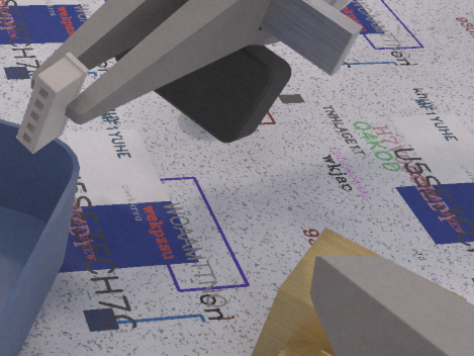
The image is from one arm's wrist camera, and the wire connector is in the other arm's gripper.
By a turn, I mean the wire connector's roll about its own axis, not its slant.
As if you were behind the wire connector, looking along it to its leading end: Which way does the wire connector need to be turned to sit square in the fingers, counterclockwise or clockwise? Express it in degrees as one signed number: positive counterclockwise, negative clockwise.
-7
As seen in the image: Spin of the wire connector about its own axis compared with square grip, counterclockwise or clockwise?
Clockwise
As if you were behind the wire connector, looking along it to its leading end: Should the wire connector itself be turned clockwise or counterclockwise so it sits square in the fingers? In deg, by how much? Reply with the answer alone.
Clockwise, 7 deg
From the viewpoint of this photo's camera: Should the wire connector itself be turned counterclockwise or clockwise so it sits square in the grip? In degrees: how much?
Counterclockwise, 7 deg
